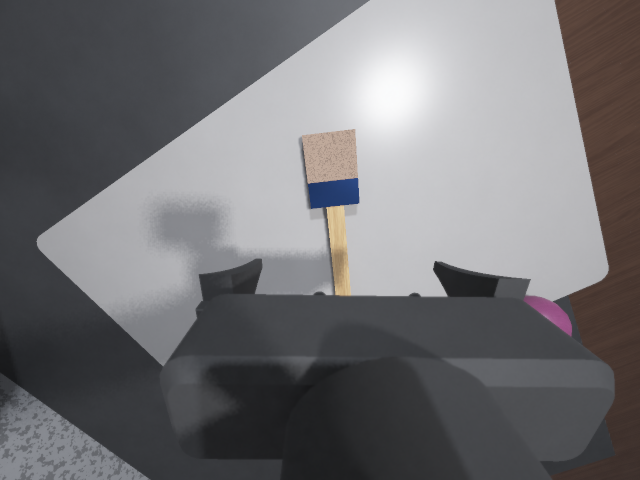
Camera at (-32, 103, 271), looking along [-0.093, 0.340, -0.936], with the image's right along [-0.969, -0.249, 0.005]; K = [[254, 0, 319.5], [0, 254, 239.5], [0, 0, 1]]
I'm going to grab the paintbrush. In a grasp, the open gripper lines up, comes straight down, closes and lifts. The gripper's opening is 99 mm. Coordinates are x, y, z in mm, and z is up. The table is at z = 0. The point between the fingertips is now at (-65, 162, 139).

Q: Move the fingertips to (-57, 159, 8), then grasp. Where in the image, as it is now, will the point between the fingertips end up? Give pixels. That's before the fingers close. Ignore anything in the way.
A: (327, 205)

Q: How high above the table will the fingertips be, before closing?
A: 8 mm

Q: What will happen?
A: It's held firmly, and lifts cleanly.

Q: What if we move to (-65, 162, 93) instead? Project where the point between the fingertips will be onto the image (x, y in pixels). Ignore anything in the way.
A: (341, 237)

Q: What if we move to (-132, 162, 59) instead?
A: (409, 241)

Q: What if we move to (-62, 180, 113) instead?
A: (333, 270)

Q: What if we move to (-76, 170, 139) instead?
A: (361, 280)
